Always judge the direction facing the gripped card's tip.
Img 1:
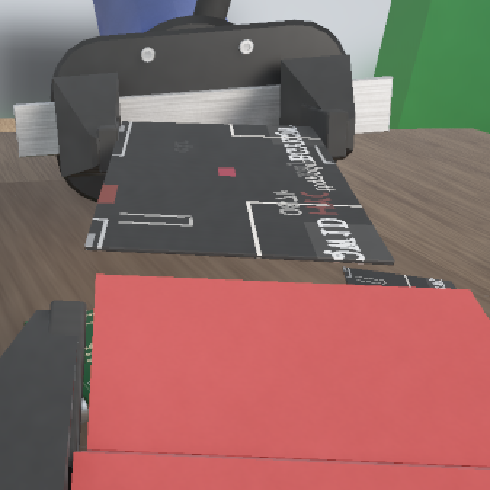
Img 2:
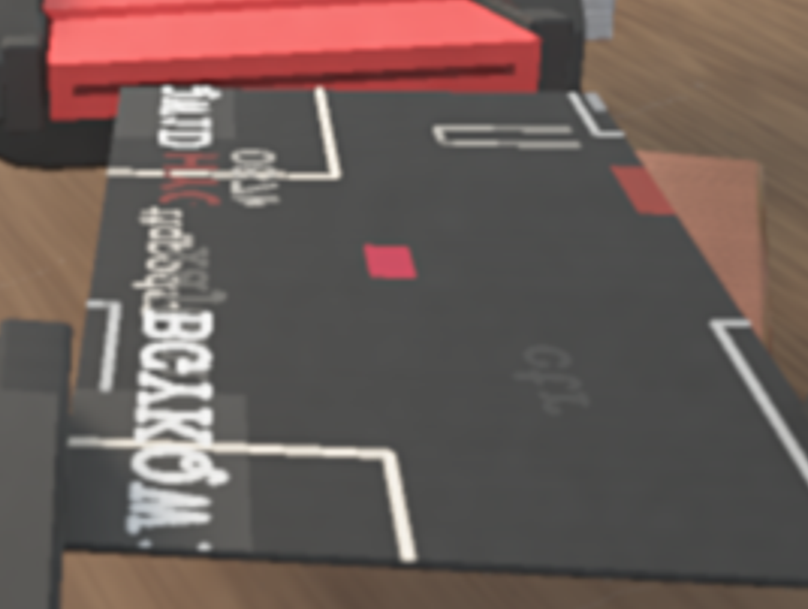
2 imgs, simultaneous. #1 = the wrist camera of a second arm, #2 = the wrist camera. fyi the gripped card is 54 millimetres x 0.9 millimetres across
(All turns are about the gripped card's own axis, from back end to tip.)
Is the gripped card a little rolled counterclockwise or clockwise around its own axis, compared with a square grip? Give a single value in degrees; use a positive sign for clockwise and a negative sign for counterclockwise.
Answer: +4.8
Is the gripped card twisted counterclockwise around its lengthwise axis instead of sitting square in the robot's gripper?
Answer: no
